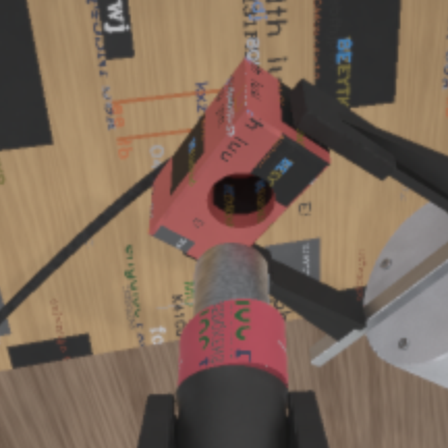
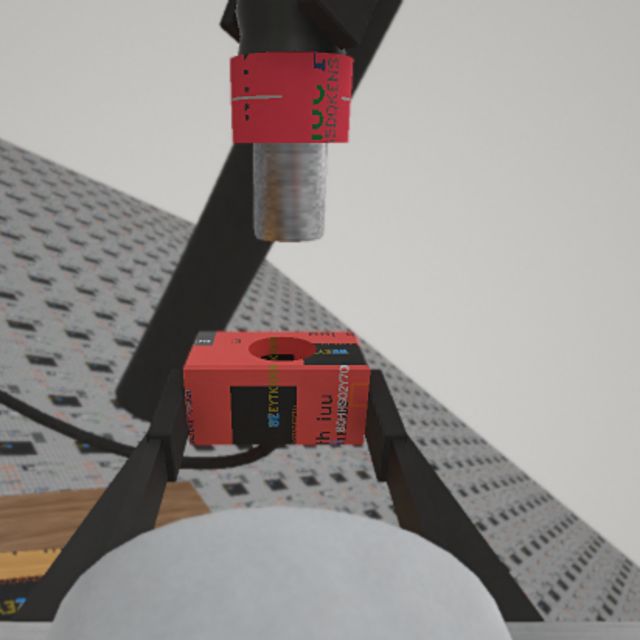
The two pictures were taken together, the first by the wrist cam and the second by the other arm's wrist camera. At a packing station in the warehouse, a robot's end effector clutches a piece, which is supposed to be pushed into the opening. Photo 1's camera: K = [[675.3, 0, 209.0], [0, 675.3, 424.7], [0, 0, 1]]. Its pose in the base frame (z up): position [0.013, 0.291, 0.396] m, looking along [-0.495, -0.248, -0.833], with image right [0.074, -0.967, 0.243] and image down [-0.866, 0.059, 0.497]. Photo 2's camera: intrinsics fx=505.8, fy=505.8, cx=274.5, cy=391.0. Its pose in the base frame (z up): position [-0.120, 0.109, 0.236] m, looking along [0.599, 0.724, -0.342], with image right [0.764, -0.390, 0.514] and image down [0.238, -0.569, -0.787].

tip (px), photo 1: [231, 268]
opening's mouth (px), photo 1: [241, 201]
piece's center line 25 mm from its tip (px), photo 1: [231, 341]
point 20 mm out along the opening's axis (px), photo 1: [241, 248]
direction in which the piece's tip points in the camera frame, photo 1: [0.01, -0.85, 0.53]
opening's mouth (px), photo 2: [282, 348]
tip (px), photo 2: [289, 236]
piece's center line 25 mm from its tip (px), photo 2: [290, 138]
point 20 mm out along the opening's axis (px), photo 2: [282, 283]
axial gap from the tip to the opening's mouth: 32.2 mm
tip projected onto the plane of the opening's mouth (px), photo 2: [287, 342]
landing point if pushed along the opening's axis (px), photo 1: [230, 189]

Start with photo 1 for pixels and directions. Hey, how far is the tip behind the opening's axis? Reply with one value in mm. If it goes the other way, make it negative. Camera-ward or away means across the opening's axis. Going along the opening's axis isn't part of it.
-4.5

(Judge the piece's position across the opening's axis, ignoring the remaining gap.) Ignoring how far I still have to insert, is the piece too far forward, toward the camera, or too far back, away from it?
It's too far forward.

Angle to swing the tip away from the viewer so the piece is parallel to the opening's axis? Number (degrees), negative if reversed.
0.0

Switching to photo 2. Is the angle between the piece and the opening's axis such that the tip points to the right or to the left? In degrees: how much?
0.0 degrees
